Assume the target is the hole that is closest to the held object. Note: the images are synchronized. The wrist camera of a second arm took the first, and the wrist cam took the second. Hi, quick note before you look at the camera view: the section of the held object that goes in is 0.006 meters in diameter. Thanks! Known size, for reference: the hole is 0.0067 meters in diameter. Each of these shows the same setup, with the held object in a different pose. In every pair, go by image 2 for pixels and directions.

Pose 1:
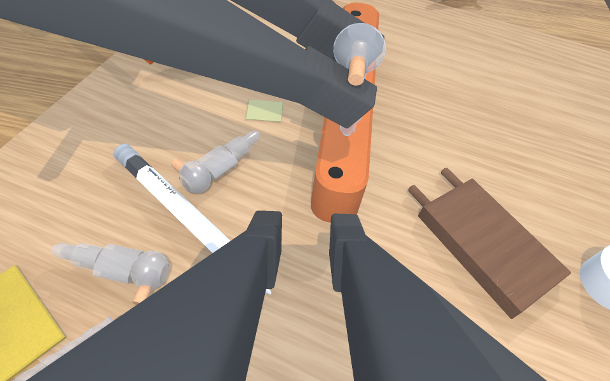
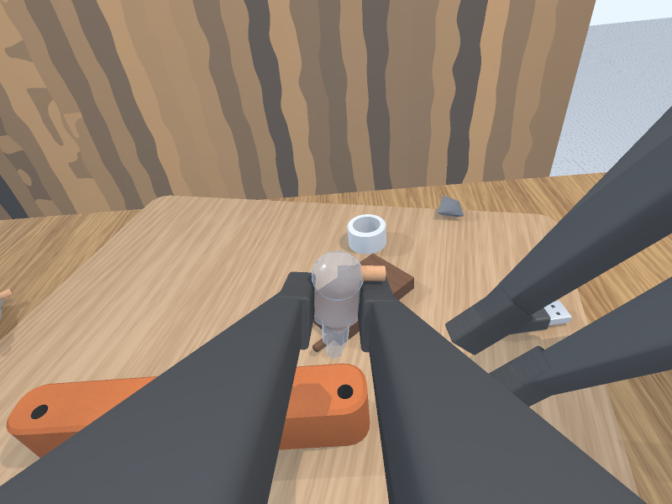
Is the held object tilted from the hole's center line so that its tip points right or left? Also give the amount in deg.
Left, 6 deg

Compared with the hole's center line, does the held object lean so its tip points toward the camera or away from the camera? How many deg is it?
Away, 4 deg
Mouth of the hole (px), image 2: (345, 391)
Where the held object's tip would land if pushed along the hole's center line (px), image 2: (340, 389)

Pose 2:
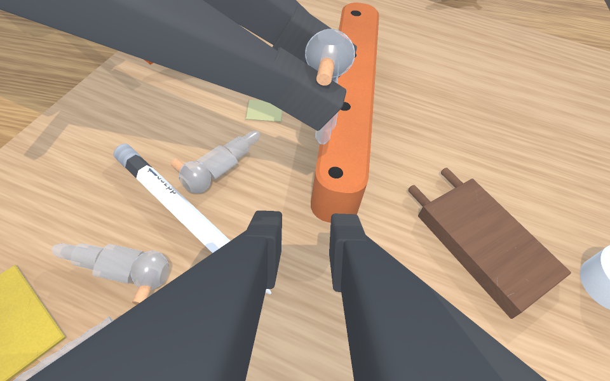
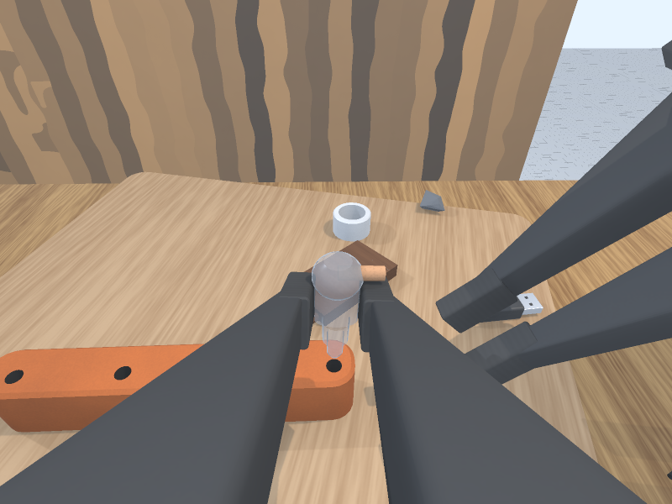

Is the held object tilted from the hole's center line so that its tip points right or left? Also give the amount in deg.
Left, 1 deg

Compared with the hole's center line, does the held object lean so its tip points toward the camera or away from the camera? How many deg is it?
Away, 3 deg
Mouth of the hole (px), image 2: (334, 365)
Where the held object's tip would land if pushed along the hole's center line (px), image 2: (334, 382)

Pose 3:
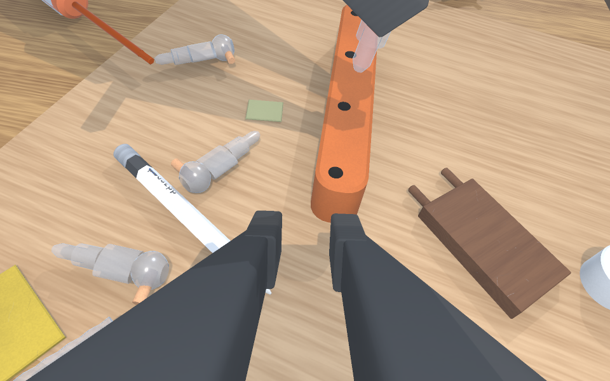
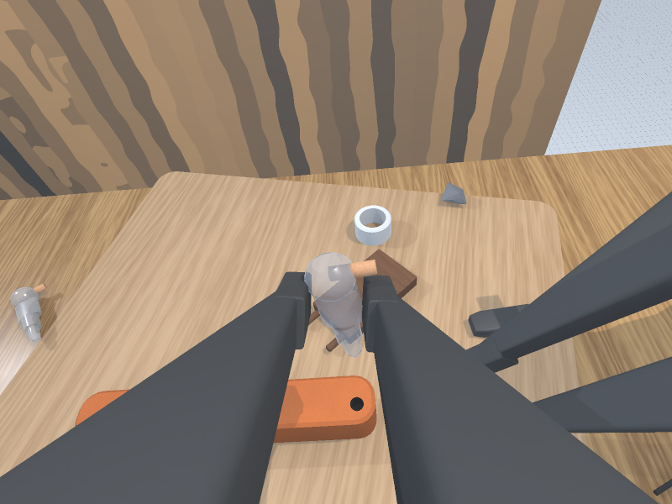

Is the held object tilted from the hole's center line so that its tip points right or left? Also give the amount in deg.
Right, 5 deg

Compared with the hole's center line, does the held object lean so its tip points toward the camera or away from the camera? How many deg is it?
Toward, 10 deg
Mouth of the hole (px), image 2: (356, 403)
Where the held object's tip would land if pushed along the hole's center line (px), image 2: (363, 403)

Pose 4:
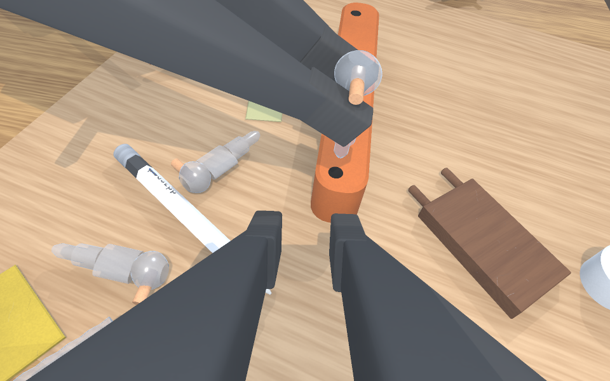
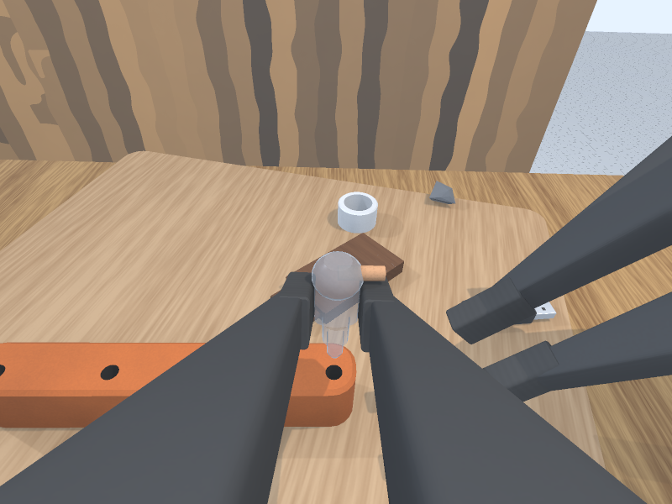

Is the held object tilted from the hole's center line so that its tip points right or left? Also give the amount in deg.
0 deg

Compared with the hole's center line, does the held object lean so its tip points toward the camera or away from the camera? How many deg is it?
0 deg
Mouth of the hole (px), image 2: (333, 372)
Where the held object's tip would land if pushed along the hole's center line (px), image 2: (333, 371)
